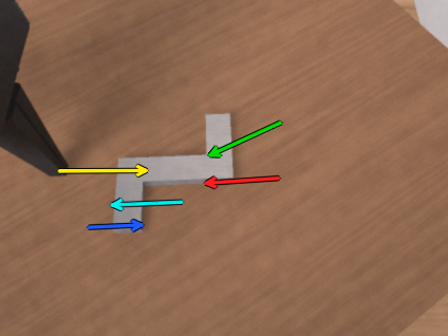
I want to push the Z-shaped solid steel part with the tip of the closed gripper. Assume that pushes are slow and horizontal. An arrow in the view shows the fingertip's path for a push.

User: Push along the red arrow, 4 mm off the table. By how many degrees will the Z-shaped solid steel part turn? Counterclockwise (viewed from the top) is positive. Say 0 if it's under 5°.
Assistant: -6
